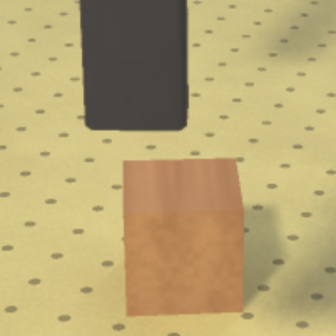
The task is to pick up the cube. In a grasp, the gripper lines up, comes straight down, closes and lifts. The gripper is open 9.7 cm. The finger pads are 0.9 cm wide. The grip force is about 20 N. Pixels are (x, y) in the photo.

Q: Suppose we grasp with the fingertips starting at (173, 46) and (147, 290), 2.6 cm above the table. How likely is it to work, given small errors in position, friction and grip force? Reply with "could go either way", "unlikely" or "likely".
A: unlikely
